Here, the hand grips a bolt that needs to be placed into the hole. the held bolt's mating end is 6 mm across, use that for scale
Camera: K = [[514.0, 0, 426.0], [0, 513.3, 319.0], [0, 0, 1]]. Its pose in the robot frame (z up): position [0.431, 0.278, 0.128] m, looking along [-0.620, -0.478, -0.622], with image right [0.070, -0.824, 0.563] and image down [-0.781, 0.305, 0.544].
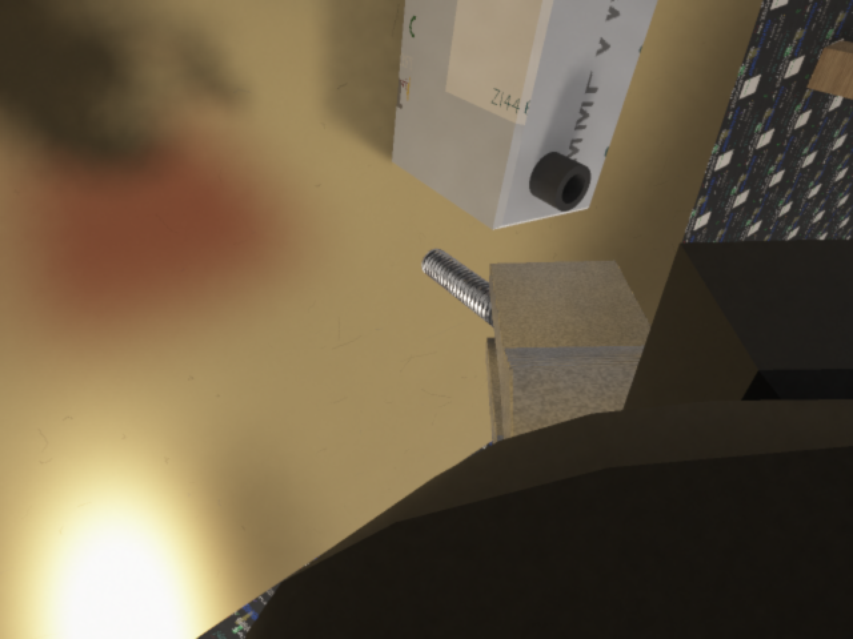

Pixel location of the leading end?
(433, 261)

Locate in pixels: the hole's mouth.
(573, 188)

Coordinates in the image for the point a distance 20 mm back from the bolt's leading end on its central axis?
(490, 303)

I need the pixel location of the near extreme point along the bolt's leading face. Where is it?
(423, 256)

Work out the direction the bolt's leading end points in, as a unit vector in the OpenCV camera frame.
[-0.48, -0.45, 0.75]

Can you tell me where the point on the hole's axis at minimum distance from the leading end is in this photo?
(575, 190)

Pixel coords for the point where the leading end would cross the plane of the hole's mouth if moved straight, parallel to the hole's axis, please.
(431, 260)

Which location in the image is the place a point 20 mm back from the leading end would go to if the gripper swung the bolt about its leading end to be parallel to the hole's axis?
(497, 314)

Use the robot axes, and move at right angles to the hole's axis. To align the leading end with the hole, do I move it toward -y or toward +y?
-y

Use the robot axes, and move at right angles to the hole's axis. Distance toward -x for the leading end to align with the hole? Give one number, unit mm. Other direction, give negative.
-7.8

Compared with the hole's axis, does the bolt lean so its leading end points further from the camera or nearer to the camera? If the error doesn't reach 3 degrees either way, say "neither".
Further

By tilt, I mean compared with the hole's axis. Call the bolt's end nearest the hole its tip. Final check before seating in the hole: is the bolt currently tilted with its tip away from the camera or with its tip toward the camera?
It is tilted with its tip 9.5° away from the camera.

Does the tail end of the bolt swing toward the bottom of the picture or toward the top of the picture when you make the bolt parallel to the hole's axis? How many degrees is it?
Down, 3.6 degrees

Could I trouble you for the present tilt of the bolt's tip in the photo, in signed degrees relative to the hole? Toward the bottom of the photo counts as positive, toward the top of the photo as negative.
+3.6°

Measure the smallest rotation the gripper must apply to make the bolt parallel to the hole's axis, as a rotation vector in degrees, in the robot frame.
[6, -8, 0]

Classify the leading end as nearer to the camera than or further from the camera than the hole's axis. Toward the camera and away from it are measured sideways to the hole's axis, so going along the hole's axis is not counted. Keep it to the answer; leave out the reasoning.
Nearer

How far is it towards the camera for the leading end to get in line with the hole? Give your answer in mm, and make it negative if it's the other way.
-27.7

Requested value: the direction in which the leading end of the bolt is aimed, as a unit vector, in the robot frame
[-0.15, -0.10, -0.98]

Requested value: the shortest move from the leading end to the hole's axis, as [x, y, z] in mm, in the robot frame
[7.8, -39.1, 0.0]
